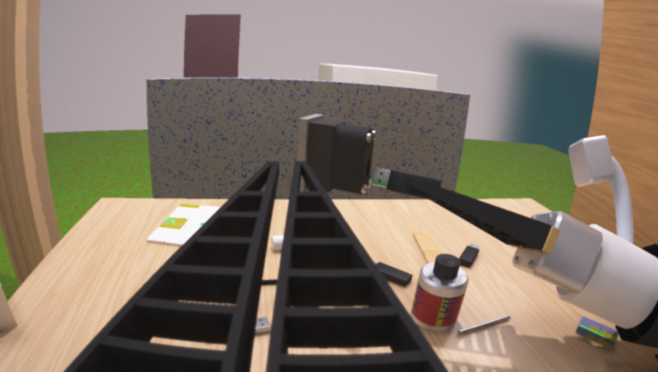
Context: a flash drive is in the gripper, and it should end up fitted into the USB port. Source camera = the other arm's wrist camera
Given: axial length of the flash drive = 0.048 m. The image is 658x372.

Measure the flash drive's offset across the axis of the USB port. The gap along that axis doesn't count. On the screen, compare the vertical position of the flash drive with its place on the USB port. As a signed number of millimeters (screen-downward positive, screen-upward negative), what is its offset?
+5 mm
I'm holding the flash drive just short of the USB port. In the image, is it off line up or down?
down
